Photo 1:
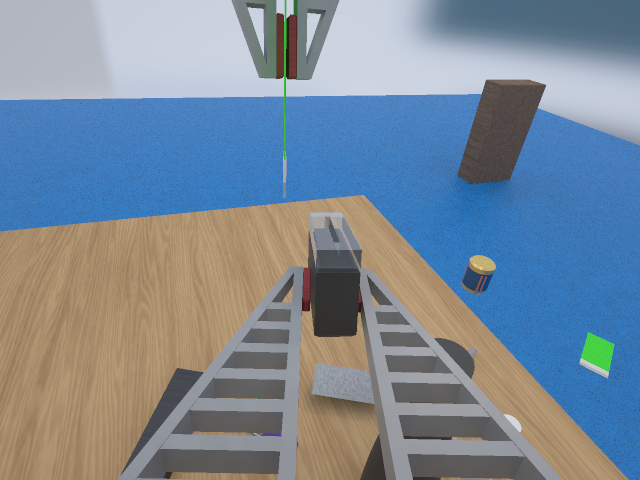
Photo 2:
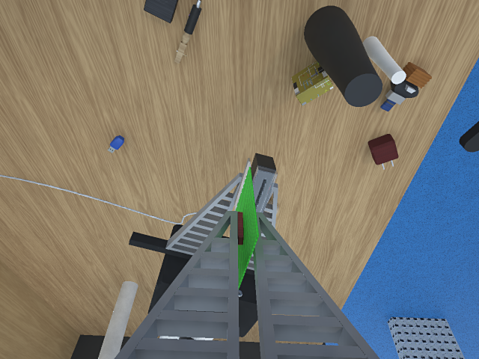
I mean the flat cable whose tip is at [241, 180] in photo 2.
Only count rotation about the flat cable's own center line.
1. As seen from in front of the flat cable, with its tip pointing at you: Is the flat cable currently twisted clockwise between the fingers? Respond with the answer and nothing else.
No
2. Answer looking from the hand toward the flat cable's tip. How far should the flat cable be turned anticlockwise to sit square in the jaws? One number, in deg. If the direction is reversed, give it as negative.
+12
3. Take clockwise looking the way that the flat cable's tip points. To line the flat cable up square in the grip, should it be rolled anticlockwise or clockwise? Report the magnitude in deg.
12 degrees anticlockwise
